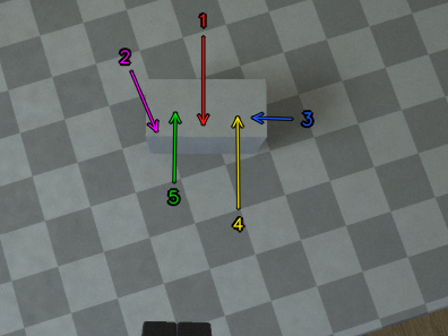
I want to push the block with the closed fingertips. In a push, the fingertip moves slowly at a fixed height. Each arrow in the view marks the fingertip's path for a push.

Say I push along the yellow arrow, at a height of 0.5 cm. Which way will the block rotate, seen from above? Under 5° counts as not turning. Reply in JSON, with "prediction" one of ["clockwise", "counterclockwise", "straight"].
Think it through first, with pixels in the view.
The push goes from (238, 208) to (237, 117).
In the view, it goes mostly up.
The center of mass is at (204, 119). Projected to the push's height, it's at (202, 126).
The push's line passes right of the center of mass.
Pushing up, right of the center of mass, turns it counterclockwise.
Answer: {"prediction": "counterclockwise"}
